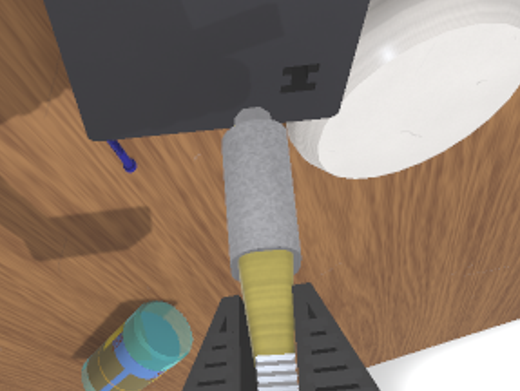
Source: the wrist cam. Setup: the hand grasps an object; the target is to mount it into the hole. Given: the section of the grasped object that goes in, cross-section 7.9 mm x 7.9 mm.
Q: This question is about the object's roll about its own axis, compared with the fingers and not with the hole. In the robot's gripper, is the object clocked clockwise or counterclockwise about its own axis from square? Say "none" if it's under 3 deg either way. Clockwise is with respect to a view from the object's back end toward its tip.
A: Clockwise

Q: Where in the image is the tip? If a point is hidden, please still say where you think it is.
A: (251, 113)

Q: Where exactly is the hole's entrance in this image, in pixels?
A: (299, 78)

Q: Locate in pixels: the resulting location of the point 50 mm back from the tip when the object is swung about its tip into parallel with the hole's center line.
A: (269, 312)

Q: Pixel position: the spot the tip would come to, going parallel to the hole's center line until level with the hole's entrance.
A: (248, 86)
